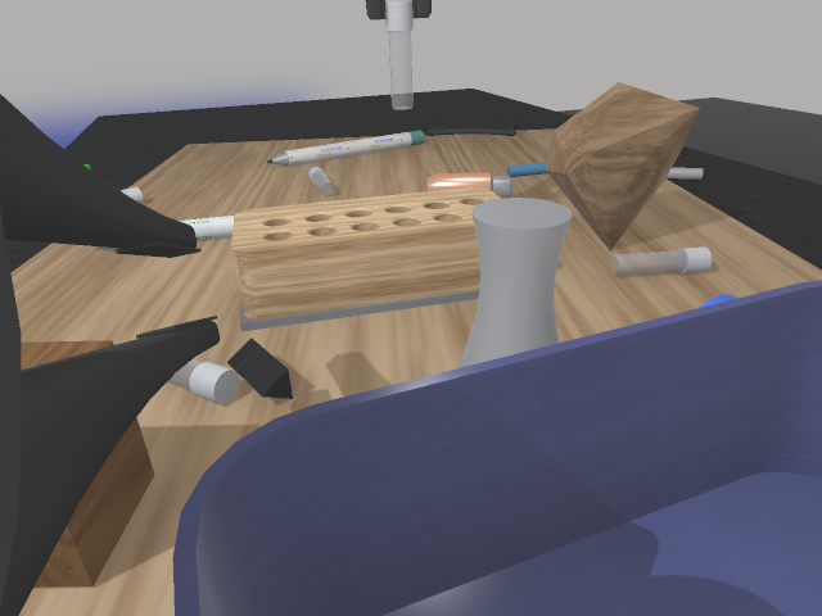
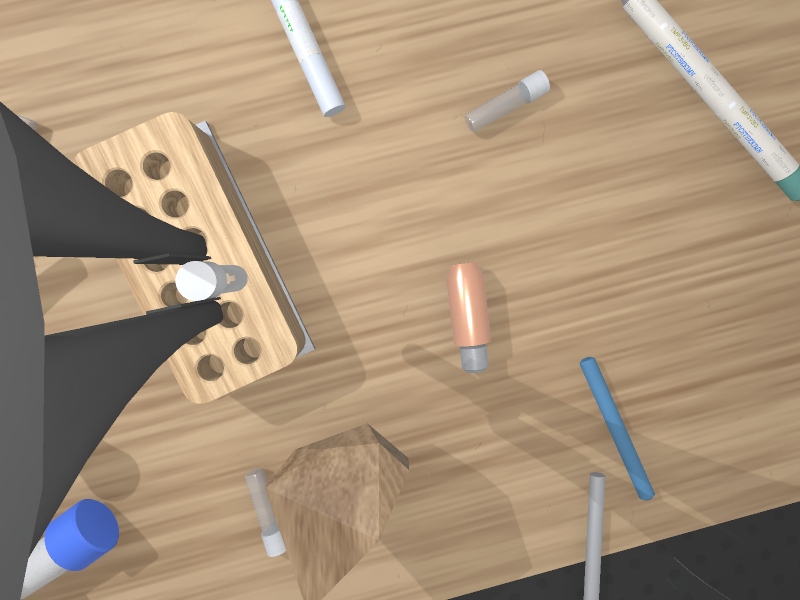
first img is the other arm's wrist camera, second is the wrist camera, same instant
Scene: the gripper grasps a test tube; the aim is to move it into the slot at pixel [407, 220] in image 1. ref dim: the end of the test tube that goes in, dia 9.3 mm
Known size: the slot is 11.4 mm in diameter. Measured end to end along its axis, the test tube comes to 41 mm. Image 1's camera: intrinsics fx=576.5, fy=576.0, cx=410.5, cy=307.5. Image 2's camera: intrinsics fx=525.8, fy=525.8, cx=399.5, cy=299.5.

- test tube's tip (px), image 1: (402, 108)
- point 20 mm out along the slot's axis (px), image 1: (405, 172)
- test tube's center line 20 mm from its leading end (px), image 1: (400, 58)
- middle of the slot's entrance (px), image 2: (173, 295)
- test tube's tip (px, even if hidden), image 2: (235, 278)
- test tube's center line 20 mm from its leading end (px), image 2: (218, 279)
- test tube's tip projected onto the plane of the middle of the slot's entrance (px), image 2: (258, 276)
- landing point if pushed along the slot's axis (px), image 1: (405, 195)
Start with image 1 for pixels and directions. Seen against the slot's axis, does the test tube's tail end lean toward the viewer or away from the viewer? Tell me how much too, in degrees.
0.0°
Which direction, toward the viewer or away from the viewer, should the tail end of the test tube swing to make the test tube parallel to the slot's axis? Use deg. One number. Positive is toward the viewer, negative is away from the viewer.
0.0
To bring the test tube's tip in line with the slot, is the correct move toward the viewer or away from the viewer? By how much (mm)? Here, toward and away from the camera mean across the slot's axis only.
37.0 mm toward
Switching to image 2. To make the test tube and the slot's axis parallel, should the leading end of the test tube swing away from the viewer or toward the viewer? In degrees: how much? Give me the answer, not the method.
0.0°
